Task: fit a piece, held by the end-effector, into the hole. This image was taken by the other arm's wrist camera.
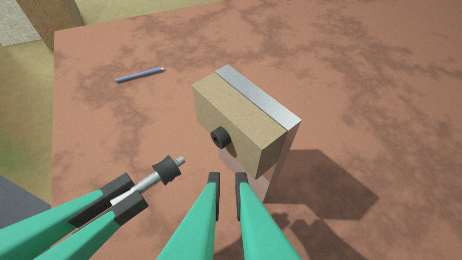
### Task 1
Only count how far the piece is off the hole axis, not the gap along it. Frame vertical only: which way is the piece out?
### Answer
Toward the top
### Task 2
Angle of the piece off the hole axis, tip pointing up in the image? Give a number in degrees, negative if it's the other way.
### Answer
0
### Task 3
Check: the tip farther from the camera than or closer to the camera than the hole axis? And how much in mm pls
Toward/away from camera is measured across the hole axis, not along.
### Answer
Hard to tell from this view: probably between 3 mm closer and 7 mm farther. A closer look or another angle would help.
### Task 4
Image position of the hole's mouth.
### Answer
(216, 140)
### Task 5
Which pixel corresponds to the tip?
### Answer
(183, 159)
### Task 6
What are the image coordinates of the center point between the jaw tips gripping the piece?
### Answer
(137, 189)
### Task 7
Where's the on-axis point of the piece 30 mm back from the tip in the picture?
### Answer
(144, 184)
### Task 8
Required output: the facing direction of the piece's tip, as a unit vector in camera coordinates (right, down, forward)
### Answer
[0.76, -0.51, 0.41]
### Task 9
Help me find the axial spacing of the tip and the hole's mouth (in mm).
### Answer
28 mm
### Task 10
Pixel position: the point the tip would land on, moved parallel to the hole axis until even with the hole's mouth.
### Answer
(214, 138)
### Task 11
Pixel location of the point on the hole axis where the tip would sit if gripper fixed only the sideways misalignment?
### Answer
(185, 161)
